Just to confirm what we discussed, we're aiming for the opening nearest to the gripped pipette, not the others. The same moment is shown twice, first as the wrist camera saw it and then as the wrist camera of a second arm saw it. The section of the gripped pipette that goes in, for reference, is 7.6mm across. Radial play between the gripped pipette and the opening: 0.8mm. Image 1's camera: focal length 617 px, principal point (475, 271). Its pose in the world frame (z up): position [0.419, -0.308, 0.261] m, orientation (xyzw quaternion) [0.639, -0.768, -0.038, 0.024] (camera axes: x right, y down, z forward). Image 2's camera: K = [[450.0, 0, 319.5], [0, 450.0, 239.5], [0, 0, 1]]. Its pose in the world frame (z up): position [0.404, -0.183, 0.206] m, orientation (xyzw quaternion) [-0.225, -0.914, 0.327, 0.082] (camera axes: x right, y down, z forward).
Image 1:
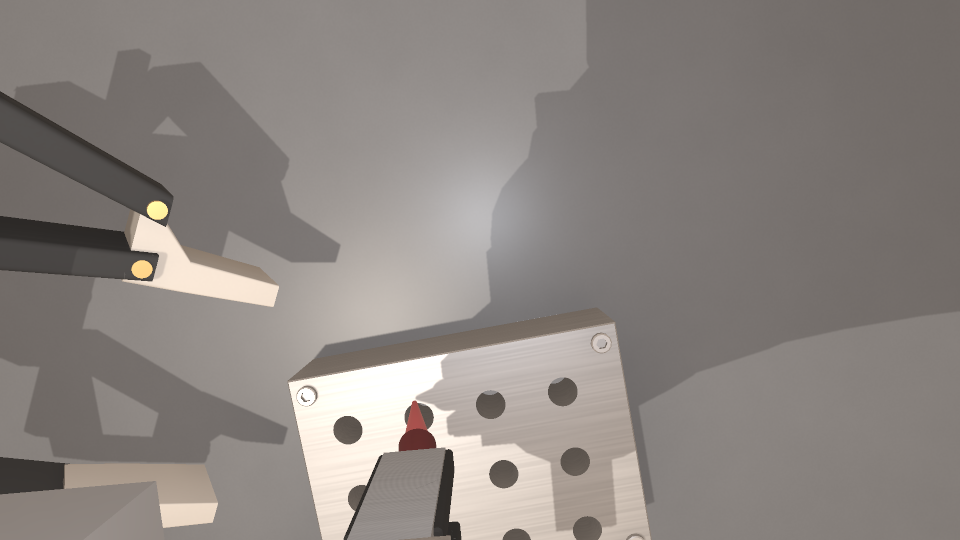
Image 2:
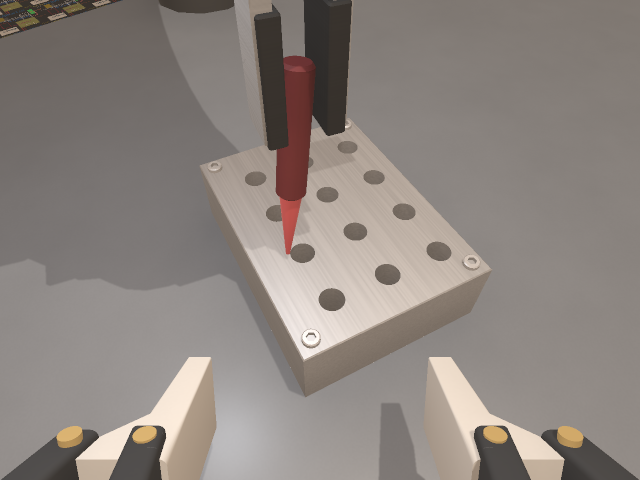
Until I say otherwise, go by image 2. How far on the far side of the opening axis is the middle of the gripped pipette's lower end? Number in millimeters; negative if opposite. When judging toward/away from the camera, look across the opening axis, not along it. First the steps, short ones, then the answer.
Image 2: tip at (287, 253), opening at (302, 253)
Image 1: tip at (414, 402), opening at (419, 417)
Let g be the gap along the axis, d the offset away from image 2's camera, and s the offset to the right in image 2
s ≈ -5.4 mm
In image 2 it looks 0.2 mm out along the axis: 0.61 g + 0.79 d + 0.02 s = 0.2
In image 1 it looks -2.7 mm across the axis (right is positive): 1.0 d + 0.09 s = -2.7
Solving: g = 3.4 mm, d = -2.2 mm
=> -2.2
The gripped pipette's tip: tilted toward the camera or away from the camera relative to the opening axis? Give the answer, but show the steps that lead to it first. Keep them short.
Tip at (287, 253)
50 mm back along its center line: (294, 126)
If it were straight, that would be at (278, 142)
The difference has a component of 17.5 px away from the camera
At about 2.2 px/mm, that's 17.5 / 2.2 = 8.0 mm
Its back end leans asin(8.0 / 50) = 9° that way, so its tip points toward the camera
=> Toward
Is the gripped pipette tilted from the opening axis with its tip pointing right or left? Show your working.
Tip at (287, 253)
50 mm back along its center line: (294, 126)
If it were straight, that would be at (278, 142)
The difference has a component of 16.6 px right
At about 3.54 px/mm, that's 16.6 / 3.54 = 4.7 mm
Its back end leans asin(4.7 / 50) = 5° that way, so its tip points left
=> Left
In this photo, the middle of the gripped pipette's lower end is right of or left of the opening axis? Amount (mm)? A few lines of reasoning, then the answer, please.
Tip at (287, 253), opening at (302, 253)
Gap along the axis ≈ 3.3 mm
Pushed straight in, it lands at (288, 258)
Its miss has a component of 14.5 px left
Scale that way ≈ 2.71 px/mm
Offset = 14.5 / 2.71 = 5.4 mm
=> 5.4 mm left
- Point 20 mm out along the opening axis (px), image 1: (411, 440)
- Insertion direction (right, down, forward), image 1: [0.01, -0.09, 1.00]
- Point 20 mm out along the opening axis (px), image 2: (301, 216)
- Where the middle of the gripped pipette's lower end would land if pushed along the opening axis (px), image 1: (415, 399)
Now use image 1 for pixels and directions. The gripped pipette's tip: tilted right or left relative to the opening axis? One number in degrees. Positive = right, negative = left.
-10
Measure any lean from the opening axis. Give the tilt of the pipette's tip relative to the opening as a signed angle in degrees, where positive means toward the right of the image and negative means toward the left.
-10°
